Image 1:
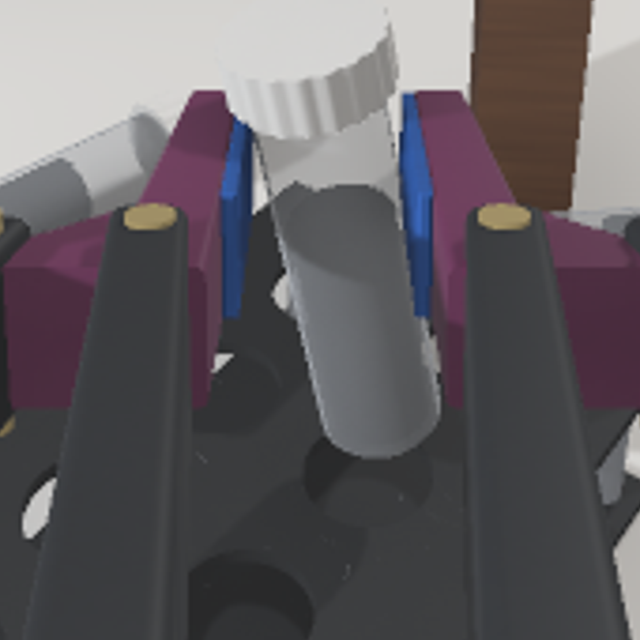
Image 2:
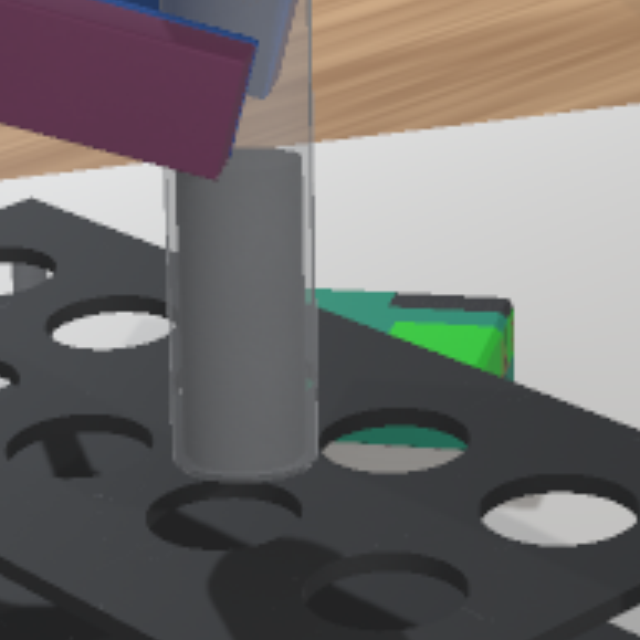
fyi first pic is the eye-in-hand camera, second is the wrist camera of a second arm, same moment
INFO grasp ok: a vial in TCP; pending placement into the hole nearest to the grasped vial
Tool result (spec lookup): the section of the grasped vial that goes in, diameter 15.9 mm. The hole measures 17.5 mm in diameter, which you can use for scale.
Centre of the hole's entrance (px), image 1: (367, 472)
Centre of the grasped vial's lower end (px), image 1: (382, 414)
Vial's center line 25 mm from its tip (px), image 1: (352, 272)
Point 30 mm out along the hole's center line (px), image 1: (371, 302)
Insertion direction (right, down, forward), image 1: [0.00, 0.87, 0.49]
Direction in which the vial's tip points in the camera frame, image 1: [0.17, 0.86, 0.49]
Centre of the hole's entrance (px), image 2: (223, 513)
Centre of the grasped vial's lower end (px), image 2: (245, 463)
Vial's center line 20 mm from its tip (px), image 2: (241, 284)
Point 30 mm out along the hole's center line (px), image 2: (208, 263)
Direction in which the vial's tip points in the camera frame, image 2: [0.05, 0.95, 0.30]
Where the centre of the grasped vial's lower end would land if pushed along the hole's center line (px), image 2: (248, 523)
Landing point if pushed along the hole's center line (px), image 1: (381, 453)
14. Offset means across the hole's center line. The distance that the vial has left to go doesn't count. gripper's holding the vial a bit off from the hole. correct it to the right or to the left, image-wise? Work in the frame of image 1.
to the left
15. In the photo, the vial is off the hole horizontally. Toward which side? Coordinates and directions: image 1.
The right side
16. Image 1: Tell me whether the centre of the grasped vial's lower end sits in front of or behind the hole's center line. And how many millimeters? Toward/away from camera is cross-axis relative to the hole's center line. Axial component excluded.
Behind, 3.3 mm
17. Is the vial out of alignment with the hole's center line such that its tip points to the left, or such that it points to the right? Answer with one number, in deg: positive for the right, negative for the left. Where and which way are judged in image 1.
10
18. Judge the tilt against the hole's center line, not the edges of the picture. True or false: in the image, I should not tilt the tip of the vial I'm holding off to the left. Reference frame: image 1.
False
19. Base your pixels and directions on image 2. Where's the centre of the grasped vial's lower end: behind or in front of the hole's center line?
In front
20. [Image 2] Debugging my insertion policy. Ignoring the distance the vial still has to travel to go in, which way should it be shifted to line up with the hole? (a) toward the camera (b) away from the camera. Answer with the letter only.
b
